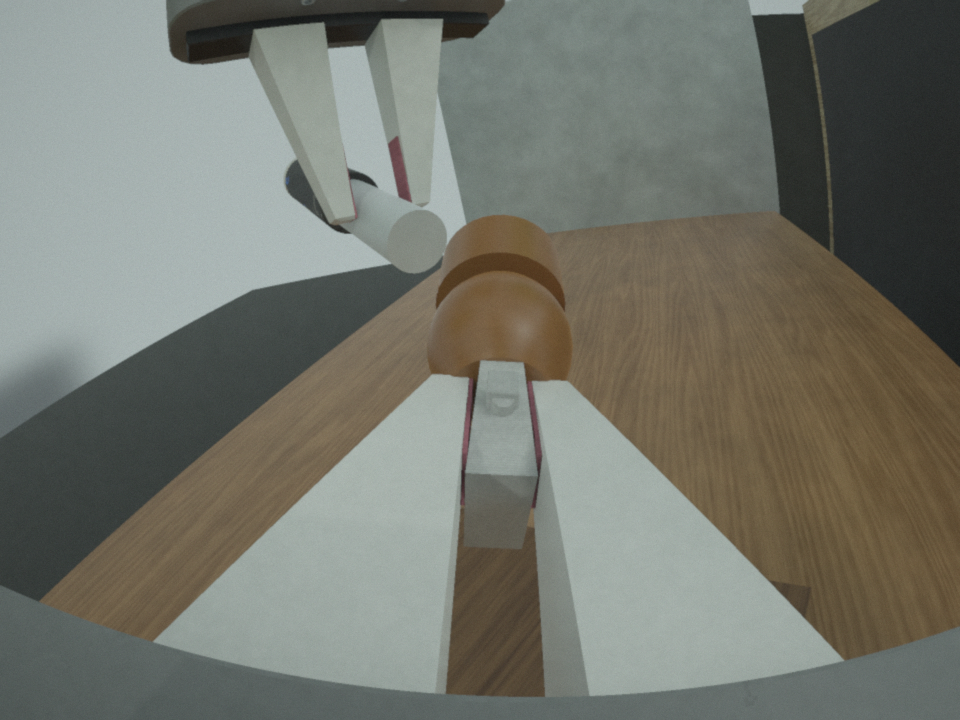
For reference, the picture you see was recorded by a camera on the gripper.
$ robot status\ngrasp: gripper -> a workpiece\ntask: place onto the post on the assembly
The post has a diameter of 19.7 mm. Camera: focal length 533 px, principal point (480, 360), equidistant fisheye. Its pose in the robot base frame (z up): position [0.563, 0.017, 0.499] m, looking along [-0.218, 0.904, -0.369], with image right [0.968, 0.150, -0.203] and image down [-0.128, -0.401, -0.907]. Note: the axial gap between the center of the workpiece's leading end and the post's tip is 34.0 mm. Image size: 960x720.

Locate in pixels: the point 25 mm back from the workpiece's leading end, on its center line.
(500, 328)

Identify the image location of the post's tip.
(417, 241)

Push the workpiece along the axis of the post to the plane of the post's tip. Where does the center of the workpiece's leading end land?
(440, 233)

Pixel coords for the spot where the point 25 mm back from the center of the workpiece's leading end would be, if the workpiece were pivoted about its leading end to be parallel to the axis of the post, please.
(562, 299)

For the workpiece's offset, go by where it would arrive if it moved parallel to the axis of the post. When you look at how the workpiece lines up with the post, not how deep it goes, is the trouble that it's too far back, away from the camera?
Yes

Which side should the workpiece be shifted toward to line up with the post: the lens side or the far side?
the lens side

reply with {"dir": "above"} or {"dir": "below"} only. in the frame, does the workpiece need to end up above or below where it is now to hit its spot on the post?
{"dir": "below"}

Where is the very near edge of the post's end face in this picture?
(391, 228)

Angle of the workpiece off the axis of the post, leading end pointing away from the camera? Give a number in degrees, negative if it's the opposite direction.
20

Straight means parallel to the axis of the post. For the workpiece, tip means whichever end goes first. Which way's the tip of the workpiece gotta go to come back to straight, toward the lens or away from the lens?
Toward

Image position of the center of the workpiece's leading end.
(500, 265)

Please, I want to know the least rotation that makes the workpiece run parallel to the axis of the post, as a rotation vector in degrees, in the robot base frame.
[-4, -12, 33]

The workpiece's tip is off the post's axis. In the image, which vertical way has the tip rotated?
Up

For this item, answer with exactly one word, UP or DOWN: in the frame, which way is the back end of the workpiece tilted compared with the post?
DOWN

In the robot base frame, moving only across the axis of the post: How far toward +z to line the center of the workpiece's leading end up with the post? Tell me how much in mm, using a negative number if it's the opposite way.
-0.4

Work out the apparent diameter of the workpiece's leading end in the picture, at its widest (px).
116

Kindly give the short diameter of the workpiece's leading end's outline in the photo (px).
97

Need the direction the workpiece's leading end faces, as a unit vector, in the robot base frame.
[-0.04, 0.94, 0.34]

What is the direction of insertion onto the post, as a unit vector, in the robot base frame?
[-0.60, 0.77, 0.21]
